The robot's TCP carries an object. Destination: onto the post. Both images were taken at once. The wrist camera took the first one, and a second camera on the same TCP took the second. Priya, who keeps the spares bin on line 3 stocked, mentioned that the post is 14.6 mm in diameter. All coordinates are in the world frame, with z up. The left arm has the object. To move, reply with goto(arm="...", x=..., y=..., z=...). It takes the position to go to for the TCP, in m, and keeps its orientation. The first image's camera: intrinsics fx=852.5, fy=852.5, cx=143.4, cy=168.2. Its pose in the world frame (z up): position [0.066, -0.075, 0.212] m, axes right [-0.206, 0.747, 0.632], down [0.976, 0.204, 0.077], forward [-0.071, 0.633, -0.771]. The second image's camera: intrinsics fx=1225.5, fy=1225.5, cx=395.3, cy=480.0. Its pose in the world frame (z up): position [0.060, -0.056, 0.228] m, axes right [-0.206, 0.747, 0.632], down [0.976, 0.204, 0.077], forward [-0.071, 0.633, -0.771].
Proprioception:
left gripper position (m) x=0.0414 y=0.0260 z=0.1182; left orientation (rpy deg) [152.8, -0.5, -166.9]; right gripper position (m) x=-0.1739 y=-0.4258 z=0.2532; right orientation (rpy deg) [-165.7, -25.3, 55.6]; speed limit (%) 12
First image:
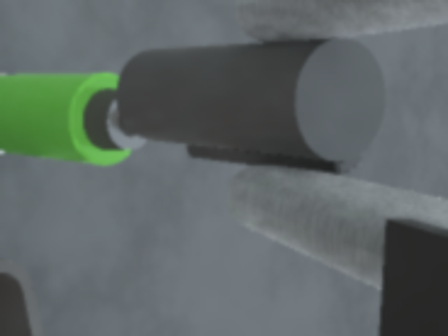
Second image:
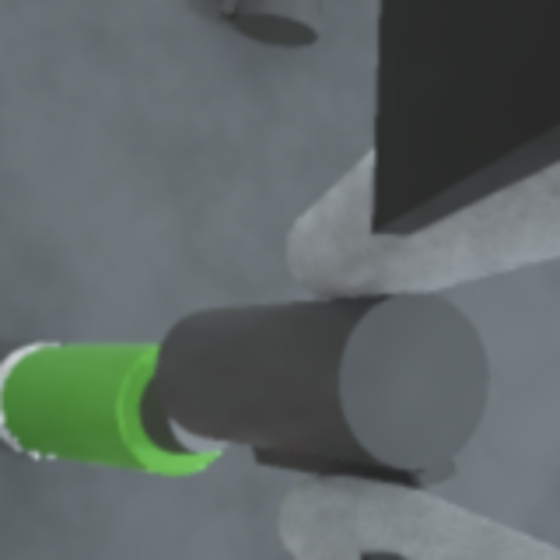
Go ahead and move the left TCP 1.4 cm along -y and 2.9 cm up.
goto(arm="left", x=0.0414, y=0.0120, z=0.1472)
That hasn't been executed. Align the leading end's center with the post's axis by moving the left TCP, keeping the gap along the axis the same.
goto(arm="left", x=0.0444, y=0.0381, z=0.1182)
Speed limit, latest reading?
12%
